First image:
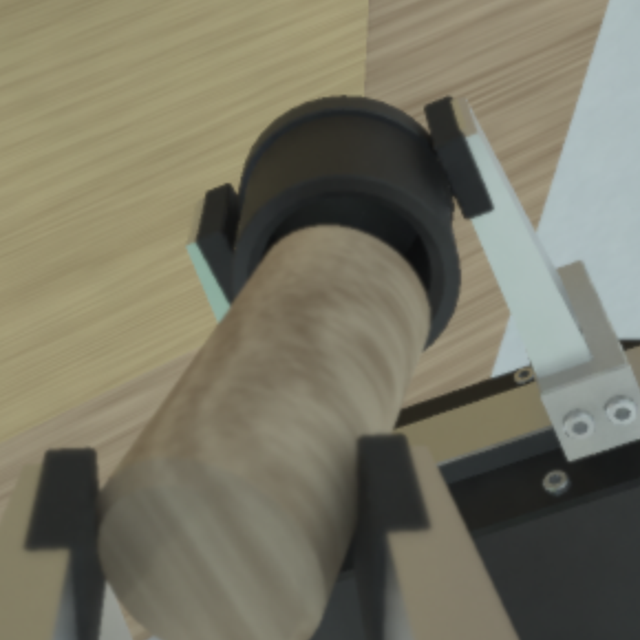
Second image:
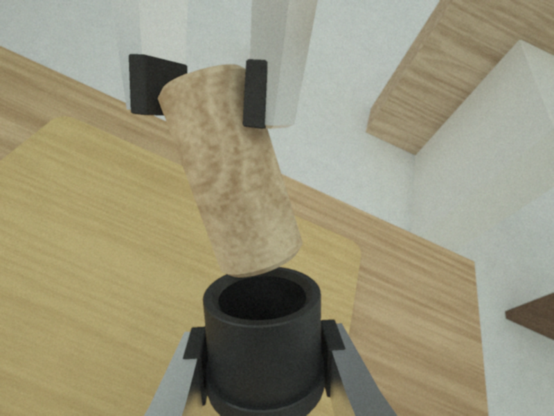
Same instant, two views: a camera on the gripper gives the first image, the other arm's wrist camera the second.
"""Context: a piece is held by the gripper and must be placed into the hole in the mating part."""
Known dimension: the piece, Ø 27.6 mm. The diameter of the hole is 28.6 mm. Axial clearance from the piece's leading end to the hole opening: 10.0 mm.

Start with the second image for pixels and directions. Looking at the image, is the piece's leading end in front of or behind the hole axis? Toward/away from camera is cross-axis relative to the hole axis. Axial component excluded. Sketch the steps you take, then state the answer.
The second image: tip at [263, 259], hole at [262, 290]
The first image: tip at [344, 300], hole at [345, 281]
Let g be the gap along the axis, d the offset away from the second image's camera, and s the offset to the right in the second image
s ≈ 0.8 mm
In the second image it looks 9.8 mm out along the axis: 0.87 g + 0.49 d = 9.8
In the first image it looks 2.9 mm out along the axis: 0.49 g - 0.8 d - 0.34 s = 2.9
Solving: g = 10.0 mm, d = 2.2 mm
=> Behind
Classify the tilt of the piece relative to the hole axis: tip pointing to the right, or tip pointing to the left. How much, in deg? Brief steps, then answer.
Tip at [263, 259]
50 mm back along its center line: [211, 105]
If it were straight, that would be at [256, 96]
The difference has a component of 46.2 px to the left
At about 3.47 px/mm, that's 46.2 / 3.47 = 13.3 mm
Its tail end leans asin(13.3 / 50) = 15° that way, so its tip points to the right
=> 15° right
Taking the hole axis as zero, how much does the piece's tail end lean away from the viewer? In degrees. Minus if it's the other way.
5
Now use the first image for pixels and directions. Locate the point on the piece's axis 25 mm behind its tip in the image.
[293, 396]
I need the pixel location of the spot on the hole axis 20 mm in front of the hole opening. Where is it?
[345, 348]
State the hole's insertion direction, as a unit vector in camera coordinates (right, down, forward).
[0.05, -0.33, 0.94]
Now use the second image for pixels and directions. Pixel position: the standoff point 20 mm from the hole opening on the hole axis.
[259, 232]
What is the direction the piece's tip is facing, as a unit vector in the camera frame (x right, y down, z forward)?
[0.30, 0.94, 0.19]
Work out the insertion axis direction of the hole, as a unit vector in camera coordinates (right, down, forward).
[0.03, 0.96, 0.26]
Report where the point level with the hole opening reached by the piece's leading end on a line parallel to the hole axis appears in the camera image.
[264, 287]
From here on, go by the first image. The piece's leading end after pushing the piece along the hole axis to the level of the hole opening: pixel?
[344, 268]
